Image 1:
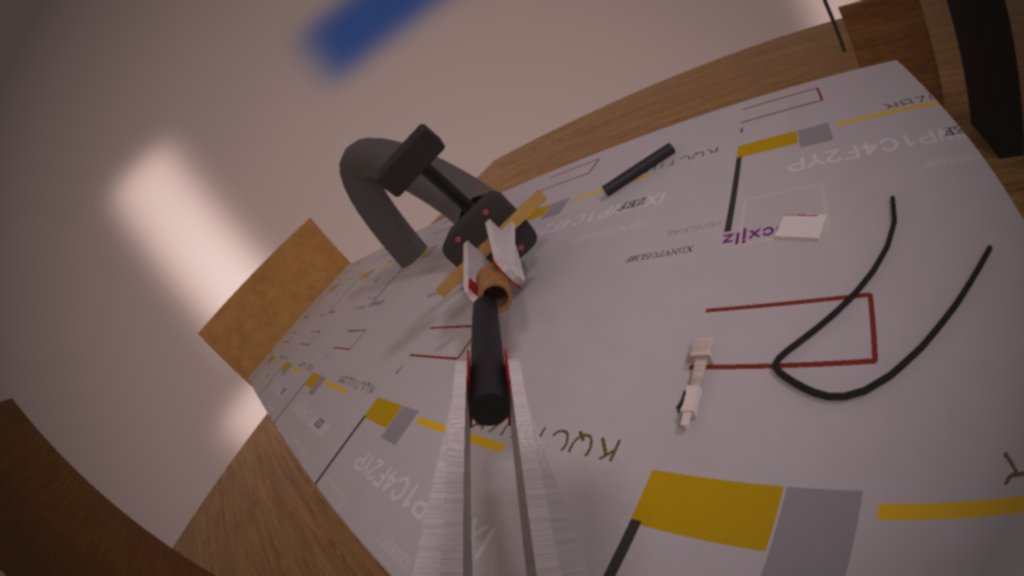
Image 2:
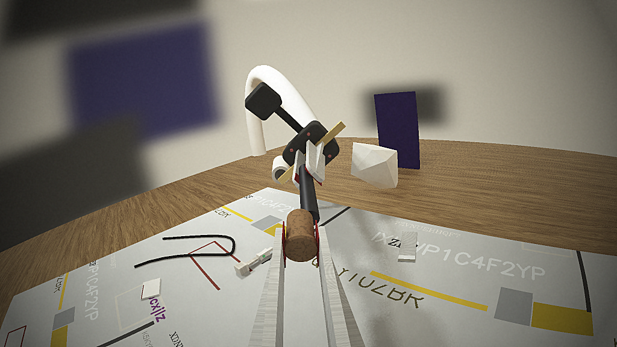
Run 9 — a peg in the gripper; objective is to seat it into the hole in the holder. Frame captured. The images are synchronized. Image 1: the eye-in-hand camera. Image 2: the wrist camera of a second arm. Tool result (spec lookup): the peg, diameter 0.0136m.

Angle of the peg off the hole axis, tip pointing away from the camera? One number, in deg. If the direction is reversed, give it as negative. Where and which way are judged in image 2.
0
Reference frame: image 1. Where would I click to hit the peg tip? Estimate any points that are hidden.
(485, 307)
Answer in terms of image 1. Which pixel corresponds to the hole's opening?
(495, 298)
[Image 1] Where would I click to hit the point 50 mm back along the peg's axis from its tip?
(486, 350)
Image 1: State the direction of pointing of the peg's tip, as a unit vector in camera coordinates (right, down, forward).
[-0.08, -0.32, 0.95]
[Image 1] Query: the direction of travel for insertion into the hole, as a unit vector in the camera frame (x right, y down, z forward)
[-0.08, -0.32, 0.95]
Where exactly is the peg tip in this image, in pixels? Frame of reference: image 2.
(310, 218)
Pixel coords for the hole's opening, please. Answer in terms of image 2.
(299, 219)
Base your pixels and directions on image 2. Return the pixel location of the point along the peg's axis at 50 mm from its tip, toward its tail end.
(307, 187)
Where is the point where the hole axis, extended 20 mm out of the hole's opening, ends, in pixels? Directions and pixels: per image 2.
(299, 205)
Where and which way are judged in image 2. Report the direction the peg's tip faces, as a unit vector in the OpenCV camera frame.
[0.05, 0.39, -0.92]
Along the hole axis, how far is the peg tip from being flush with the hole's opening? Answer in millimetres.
0 mm
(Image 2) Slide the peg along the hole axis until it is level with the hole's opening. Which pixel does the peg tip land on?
(310, 218)
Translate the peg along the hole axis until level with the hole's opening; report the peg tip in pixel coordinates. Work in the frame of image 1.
(485, 307)
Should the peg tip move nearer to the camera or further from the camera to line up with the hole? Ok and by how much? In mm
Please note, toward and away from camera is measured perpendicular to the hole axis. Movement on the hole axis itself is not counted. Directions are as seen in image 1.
Nearer, 5 mm
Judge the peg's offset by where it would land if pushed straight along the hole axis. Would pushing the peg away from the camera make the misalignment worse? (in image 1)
Yes
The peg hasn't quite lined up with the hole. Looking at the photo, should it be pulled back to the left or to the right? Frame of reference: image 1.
It should be pulled back to the right.
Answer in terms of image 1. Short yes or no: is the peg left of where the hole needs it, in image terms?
Yes
